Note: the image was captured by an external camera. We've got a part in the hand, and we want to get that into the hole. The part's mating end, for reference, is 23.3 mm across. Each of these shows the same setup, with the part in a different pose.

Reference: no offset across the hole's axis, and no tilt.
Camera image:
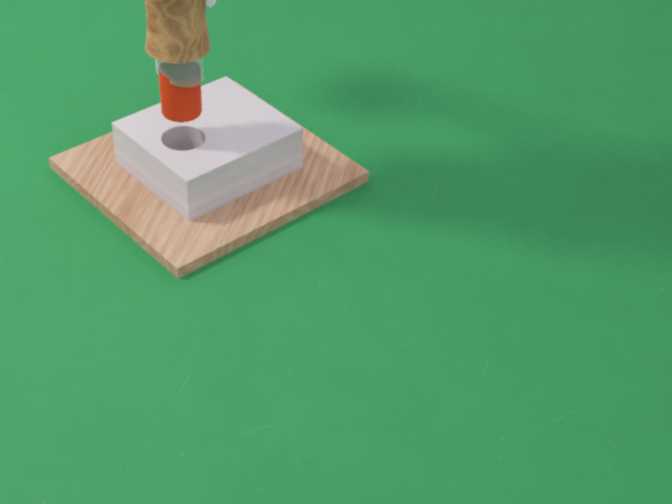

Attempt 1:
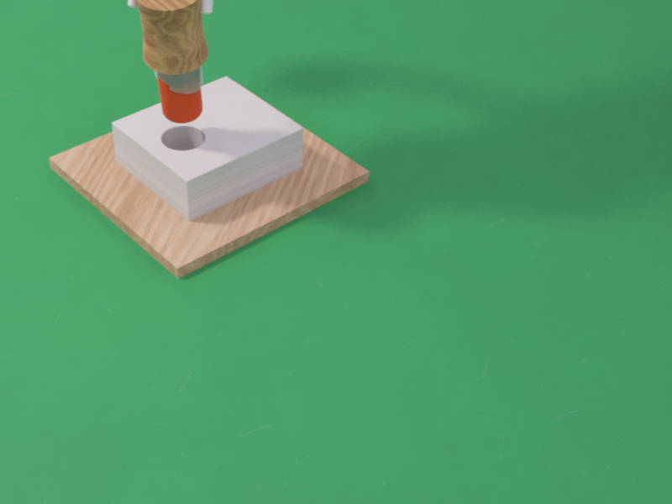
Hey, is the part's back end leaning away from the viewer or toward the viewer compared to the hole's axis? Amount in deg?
Toward, 10°

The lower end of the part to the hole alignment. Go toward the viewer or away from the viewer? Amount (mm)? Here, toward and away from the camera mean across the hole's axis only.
0 mm

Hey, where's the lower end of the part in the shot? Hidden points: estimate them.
[182, 110]

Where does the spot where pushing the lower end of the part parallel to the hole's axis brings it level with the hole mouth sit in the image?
[184, 137]

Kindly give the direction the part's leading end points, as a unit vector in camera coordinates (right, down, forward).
[-0.02, 0.64, 0.77]

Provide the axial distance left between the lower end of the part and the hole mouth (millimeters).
19 mm
